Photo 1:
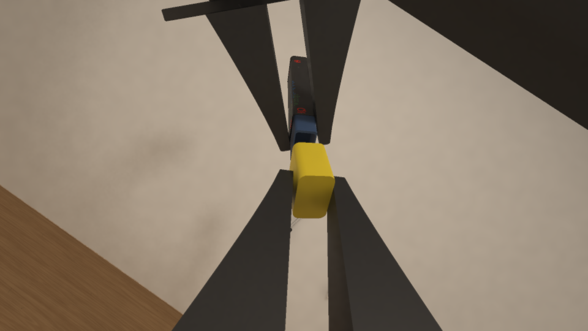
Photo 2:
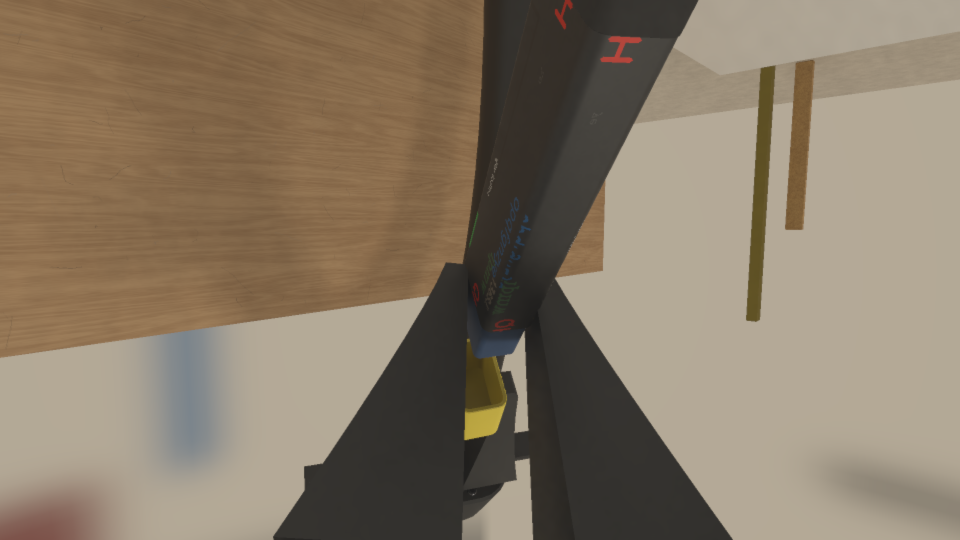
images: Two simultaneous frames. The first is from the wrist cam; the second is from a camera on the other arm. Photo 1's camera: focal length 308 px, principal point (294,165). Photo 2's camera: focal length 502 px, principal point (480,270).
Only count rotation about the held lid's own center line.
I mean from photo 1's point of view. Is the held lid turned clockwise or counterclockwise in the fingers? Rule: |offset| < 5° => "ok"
ok
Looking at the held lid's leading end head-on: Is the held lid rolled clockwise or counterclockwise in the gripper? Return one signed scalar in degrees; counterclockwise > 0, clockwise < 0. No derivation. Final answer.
0
